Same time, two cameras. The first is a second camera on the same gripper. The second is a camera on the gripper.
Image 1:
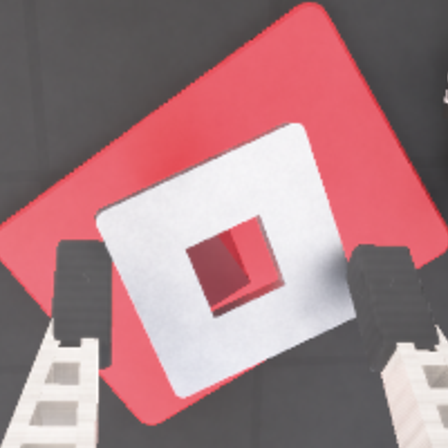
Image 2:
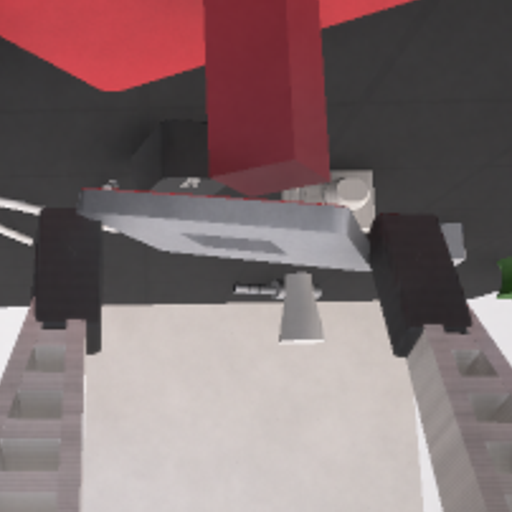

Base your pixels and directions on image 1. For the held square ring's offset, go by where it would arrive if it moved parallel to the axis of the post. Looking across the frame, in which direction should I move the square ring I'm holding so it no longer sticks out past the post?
To the left.
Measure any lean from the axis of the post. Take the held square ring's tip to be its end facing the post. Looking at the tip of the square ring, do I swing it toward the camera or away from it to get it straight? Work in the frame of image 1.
Toward
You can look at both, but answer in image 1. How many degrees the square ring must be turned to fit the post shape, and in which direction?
13° counterclockwise
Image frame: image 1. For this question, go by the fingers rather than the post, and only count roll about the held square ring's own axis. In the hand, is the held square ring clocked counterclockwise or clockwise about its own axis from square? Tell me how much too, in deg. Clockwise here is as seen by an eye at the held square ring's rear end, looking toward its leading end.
25 degrees counterclockwise
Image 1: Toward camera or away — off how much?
3.6 mm toward the camera.
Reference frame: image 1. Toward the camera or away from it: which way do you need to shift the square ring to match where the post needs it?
Away
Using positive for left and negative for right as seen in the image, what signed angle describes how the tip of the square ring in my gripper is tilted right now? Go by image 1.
11°
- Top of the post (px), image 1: (201, 275)
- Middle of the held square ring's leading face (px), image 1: (230, 262)
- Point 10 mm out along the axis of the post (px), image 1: (206, 294)
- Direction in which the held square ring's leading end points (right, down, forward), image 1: [-0.16, -0.30, 0.94]
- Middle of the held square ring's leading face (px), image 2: (238, 221)
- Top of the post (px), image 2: (270, 179)
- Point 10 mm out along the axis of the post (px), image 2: (273, 237)
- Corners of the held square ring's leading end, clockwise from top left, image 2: (75, 186), (349, 204), (375, 251), (165, 232)
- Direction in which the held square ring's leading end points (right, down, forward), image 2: [0.15, -0.99, 0.08]
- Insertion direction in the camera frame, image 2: [-0.01, -0.98, 0.18]
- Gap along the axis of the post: 0.59 cm
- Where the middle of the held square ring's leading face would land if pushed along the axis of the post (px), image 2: (236, 189)
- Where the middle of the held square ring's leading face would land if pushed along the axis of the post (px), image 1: (226, 251)
